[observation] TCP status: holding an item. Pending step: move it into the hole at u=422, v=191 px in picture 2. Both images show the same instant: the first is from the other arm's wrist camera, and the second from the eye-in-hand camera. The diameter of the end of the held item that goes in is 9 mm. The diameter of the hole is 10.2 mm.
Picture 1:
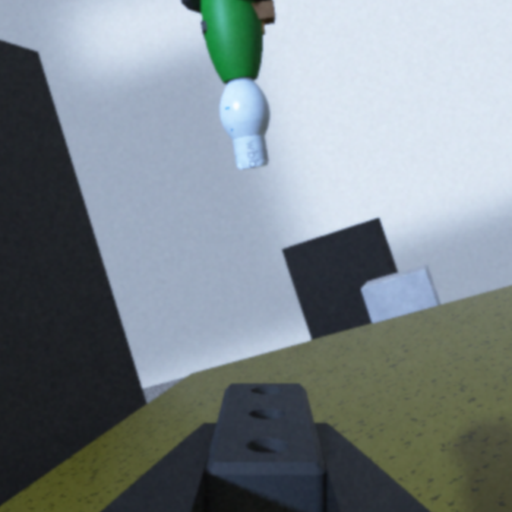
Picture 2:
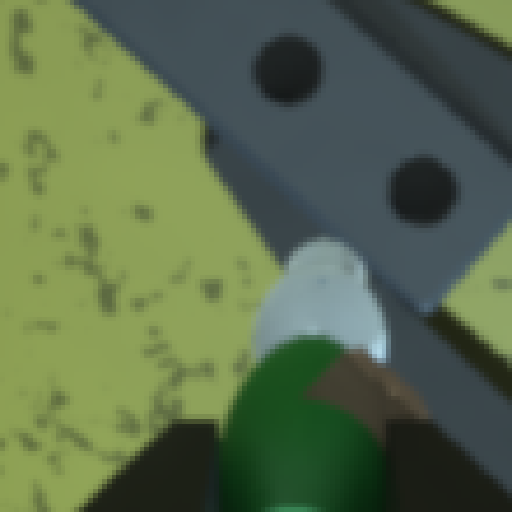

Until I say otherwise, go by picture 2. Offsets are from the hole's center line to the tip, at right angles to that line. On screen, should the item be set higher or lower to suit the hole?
lower
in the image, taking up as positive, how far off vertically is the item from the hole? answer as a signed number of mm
+8 mm
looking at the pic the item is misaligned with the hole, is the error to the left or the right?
to the left
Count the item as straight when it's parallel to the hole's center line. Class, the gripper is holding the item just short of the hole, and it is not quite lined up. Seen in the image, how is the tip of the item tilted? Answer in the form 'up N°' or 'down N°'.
up 8°
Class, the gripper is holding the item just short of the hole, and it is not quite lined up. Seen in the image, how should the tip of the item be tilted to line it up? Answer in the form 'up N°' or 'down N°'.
down 8°
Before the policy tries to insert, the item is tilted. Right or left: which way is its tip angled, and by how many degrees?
Right, 3 degrees
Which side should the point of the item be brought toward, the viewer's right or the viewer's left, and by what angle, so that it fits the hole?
The viewer's left, 3°
